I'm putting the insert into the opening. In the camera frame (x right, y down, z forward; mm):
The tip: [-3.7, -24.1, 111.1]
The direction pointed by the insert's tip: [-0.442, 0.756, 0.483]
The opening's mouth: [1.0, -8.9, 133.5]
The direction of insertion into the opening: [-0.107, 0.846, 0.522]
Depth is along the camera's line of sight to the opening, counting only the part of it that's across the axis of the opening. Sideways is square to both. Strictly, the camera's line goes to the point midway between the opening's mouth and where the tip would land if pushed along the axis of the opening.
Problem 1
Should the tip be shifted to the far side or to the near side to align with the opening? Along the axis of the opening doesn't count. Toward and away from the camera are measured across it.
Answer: far side
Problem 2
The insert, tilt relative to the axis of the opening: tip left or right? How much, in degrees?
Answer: left, 20°
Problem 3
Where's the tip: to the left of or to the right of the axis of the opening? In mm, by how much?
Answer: left, 6.9 mm
